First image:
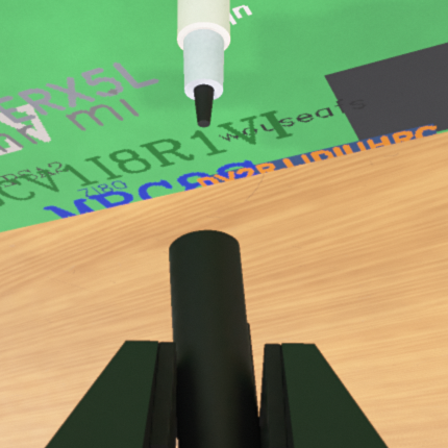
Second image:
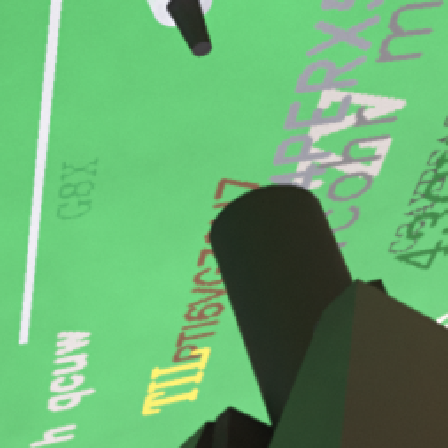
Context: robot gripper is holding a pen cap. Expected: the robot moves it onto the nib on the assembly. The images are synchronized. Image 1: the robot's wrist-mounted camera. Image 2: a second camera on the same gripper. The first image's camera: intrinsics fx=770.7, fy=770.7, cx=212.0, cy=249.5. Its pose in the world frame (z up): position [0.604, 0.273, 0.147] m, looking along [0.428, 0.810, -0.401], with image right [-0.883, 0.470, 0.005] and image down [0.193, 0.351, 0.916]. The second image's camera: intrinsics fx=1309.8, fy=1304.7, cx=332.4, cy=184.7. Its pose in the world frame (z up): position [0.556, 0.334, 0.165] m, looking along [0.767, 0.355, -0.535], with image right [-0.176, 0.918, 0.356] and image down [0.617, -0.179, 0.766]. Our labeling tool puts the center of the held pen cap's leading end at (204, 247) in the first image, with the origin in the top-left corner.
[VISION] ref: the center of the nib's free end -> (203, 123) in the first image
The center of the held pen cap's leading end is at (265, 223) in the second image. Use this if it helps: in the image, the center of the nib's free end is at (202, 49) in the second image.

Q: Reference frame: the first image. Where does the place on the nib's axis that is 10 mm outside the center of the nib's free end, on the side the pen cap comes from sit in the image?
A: (203, 173)

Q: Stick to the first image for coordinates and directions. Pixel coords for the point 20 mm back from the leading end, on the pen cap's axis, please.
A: (212, 364)

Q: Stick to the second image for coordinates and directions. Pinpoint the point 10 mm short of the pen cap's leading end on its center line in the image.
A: (295, 301)

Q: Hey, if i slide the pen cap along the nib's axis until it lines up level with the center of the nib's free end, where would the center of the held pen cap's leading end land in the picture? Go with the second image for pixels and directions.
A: (190, 46)

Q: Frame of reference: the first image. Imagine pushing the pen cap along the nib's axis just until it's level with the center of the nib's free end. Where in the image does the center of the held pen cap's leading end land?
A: (203, 118)

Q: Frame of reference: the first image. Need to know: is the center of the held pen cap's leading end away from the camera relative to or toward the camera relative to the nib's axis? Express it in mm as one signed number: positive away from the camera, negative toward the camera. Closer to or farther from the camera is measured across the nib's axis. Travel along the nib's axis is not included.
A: -1.6

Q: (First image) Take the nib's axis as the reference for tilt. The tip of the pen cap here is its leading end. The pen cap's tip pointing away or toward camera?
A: away

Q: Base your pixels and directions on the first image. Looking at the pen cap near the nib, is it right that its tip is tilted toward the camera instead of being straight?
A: No

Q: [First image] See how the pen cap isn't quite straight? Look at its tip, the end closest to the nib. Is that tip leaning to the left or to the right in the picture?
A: Left

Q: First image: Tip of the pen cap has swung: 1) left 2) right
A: 1

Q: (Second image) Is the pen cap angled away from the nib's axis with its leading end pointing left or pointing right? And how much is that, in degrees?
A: 2 degrees right

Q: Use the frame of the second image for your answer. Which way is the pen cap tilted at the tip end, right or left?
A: Right

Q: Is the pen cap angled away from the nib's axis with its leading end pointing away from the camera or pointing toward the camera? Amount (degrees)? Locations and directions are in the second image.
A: 7 degrees away

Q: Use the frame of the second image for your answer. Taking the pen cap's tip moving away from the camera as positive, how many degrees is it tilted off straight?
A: 7°
